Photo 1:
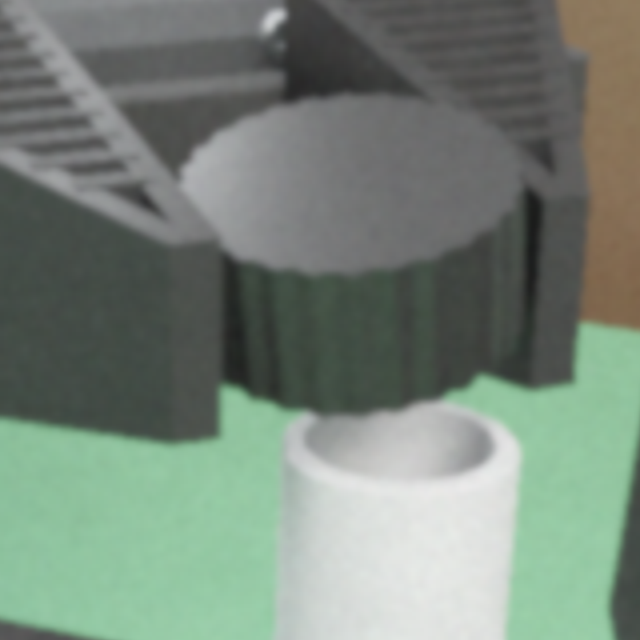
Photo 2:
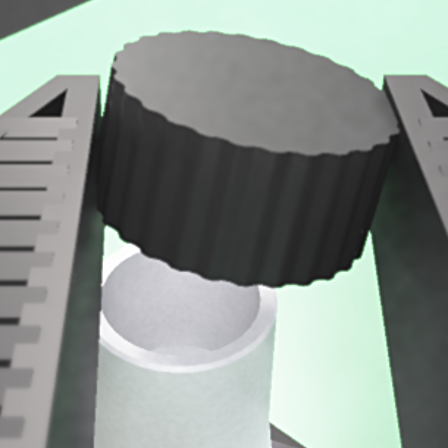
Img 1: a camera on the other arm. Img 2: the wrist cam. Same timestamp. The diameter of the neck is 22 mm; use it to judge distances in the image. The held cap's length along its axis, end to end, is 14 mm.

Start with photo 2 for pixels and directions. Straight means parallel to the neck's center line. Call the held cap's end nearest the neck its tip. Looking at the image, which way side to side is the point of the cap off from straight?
Left

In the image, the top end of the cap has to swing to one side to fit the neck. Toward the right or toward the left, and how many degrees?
Toward the left, 10°

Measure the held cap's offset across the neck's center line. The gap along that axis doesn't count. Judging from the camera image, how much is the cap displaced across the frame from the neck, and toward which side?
5.1 mm toward the right

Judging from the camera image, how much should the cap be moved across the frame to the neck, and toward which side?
5.1 mm toward the left

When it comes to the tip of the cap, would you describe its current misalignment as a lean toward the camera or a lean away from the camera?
Toward

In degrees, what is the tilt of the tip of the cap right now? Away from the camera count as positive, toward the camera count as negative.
-11°
